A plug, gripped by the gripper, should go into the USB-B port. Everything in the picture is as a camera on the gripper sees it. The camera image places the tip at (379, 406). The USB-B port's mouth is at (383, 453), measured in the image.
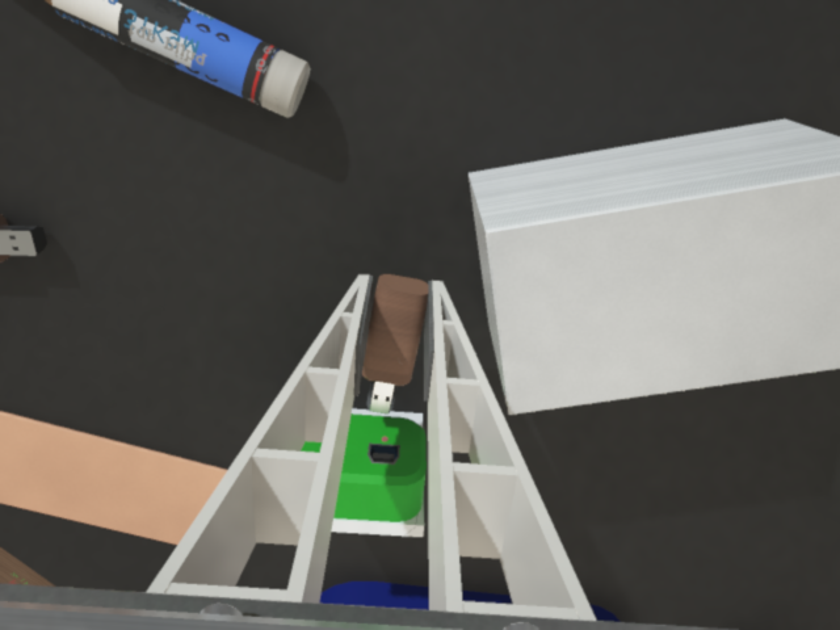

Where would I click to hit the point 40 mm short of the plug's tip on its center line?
(402, 290)
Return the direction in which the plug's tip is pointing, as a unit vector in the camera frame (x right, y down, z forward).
[-0.19, 0.87, 0.45]
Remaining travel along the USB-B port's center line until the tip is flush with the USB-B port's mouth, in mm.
9.3 mm
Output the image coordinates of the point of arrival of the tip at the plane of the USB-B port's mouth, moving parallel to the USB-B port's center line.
(377, 430)
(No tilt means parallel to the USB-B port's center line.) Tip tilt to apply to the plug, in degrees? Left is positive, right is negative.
-6°
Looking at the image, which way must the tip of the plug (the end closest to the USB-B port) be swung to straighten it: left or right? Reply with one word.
right
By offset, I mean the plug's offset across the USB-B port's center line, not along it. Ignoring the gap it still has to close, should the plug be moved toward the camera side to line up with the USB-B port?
Yes
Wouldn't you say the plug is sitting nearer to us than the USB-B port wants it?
No
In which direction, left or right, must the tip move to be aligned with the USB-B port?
right
